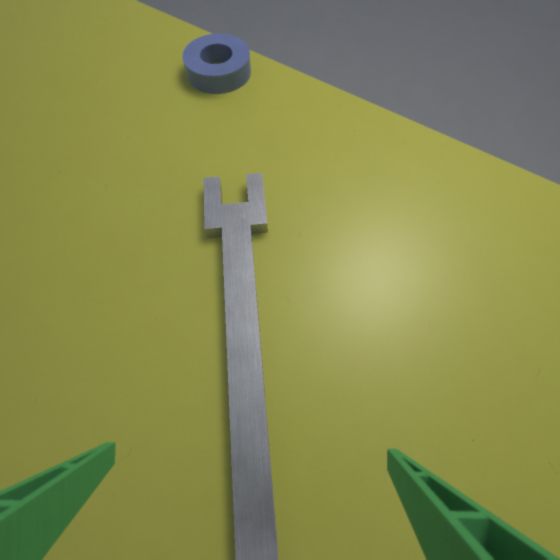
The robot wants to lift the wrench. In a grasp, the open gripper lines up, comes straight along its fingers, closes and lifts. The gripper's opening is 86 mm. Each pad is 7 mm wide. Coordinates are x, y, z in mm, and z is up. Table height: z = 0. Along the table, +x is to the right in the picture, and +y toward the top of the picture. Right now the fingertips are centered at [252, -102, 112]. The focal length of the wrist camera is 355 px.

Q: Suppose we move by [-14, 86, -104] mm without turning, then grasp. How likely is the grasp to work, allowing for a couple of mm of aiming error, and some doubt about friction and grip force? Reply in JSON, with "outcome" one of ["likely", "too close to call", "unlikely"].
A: {"outcome": "too close to call"}

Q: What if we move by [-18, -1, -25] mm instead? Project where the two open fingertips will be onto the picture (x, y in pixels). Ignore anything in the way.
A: [95, 455] and [321, 460]

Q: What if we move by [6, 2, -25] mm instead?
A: [161, 445] and [385, 450]
